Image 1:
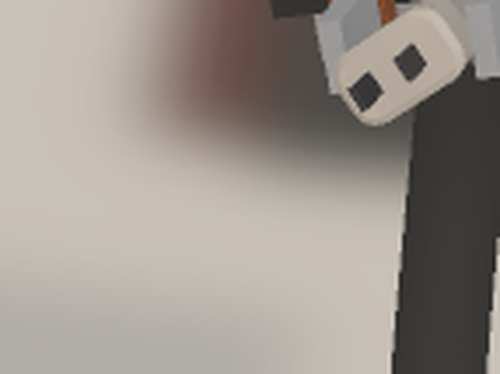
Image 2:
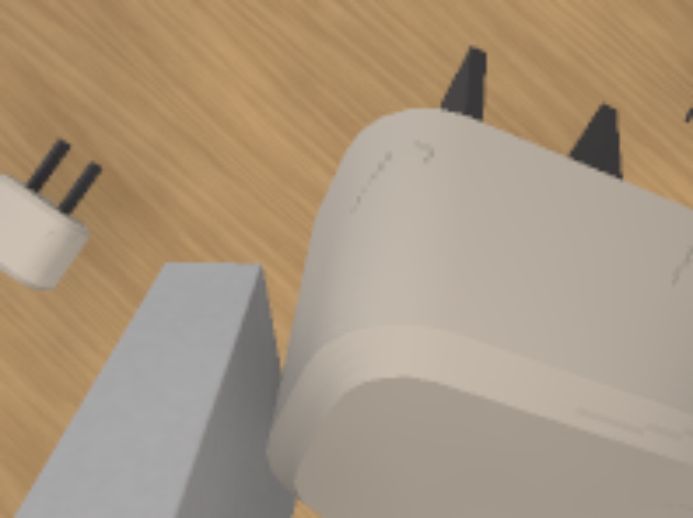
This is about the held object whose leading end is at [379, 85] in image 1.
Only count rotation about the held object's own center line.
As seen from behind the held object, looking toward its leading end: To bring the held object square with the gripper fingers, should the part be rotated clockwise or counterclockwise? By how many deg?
Counterclockwise, 26 deg

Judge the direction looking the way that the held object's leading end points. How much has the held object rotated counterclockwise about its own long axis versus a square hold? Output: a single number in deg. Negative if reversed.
-26

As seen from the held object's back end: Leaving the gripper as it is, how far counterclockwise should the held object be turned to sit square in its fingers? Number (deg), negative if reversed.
26

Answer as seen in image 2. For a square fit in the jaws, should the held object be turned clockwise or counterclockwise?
Counterclockwise
